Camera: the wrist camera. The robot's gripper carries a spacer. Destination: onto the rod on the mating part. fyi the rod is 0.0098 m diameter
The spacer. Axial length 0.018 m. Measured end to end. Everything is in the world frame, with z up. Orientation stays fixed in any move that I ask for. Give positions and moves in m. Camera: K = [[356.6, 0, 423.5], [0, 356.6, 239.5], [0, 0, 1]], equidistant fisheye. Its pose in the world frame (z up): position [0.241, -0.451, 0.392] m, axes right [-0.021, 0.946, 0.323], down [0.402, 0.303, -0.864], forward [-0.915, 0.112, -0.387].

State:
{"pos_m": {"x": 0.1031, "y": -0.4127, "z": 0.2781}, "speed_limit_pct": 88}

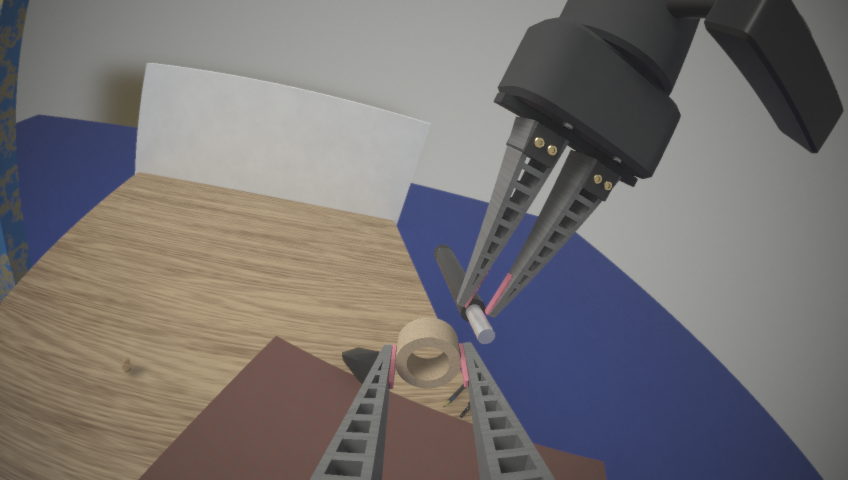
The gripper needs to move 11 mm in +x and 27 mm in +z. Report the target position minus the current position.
{"x": 0.0110, "y": 0.0000, "z": 0.0270}

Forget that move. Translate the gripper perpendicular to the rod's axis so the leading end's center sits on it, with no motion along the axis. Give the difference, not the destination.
{"x": -0.0045, "y": 0.0312, "z": 0.0086}
